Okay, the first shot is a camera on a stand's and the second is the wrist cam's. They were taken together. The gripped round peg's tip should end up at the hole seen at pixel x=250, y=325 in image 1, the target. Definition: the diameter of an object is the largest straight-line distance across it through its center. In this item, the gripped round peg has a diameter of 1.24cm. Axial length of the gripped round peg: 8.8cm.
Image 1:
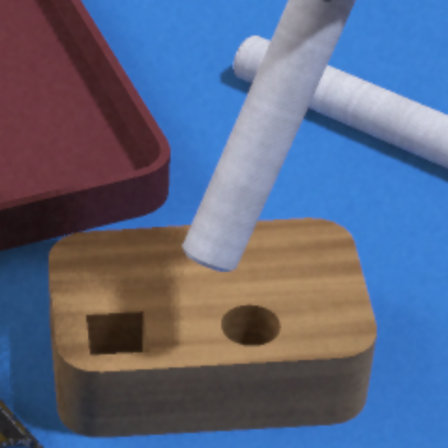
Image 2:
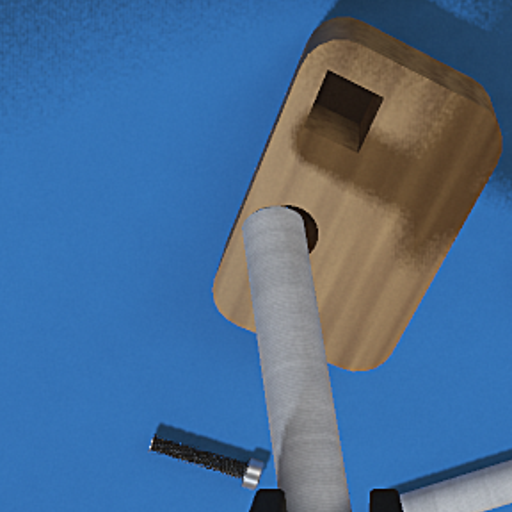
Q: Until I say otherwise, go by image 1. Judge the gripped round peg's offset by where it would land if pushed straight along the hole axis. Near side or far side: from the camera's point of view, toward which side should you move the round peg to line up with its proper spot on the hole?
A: Far side
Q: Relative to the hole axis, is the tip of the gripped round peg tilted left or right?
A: left
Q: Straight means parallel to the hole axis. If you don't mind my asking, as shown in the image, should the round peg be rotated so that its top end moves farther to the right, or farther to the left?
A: Its top end should move 19° farther to the left.
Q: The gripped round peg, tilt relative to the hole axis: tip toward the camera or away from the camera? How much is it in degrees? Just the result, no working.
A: toward, 28°
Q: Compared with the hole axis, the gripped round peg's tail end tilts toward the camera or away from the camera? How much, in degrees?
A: away, 28°
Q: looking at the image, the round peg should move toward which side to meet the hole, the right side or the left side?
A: the right side
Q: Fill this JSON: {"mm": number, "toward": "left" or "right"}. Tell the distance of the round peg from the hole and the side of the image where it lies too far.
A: {"mm": 10.4, "toward": "left"}
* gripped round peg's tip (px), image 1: (207, 261)
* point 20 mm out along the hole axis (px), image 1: (256, 259)
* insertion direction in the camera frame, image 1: [0.07, 0.68, 0.73]
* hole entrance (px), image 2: (289, 233)
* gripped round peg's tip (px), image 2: (272, 222)
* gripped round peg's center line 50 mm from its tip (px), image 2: (307, 449)
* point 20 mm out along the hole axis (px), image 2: (282, 270)
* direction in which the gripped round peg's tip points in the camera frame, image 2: [-0.17, -0.92, 0.35]
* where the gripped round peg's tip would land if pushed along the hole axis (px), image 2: (282, 176)
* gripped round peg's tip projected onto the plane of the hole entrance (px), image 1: (202, 348)
